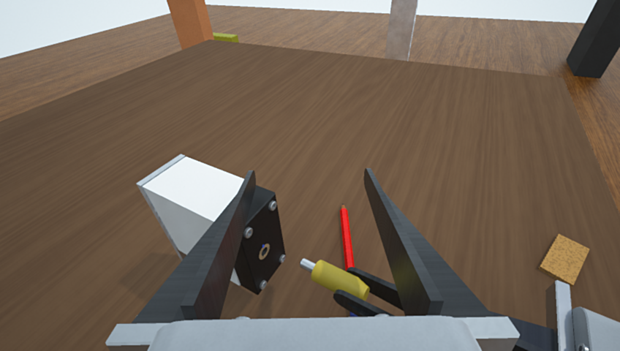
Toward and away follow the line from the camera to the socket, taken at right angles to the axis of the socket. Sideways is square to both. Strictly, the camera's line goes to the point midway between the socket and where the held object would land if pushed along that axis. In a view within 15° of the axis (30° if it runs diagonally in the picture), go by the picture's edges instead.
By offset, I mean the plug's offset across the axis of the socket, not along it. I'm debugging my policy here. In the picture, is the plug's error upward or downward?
Upward

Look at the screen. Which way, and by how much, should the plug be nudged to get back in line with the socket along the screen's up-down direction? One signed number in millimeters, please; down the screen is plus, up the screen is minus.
+3.9 mm

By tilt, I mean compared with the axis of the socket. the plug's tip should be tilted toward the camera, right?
yes

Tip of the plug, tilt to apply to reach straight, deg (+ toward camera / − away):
8.1°

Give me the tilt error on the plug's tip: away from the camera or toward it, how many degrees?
Away from the camera, 8.1°
